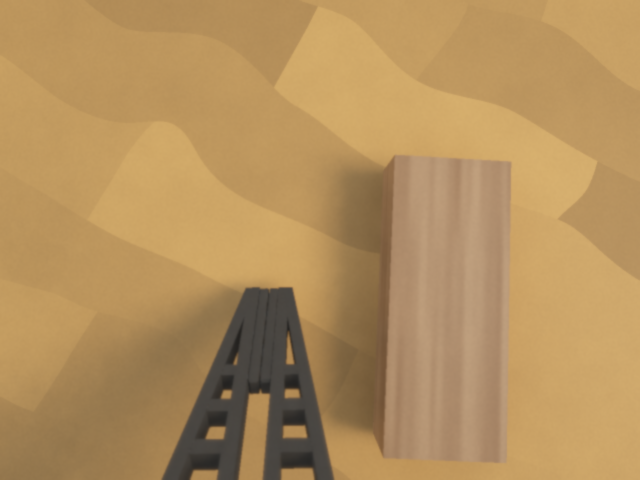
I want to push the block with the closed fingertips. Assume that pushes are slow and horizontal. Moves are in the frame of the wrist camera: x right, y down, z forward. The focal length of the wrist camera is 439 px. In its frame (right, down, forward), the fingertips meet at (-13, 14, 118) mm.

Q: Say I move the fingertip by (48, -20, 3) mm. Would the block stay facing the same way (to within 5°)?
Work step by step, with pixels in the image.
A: The push goes from (269, 294) to (446, 220).
In the image, it goes mostly right.
The center of mass is at (439, 303).
The push's line passes above the center of mass.
Pushing right, above the center of mass, turns it clockwise.
Answer: No.

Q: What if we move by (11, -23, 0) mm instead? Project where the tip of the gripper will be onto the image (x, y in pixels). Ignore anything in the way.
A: (310, 207)

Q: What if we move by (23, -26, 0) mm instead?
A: (356, 197)
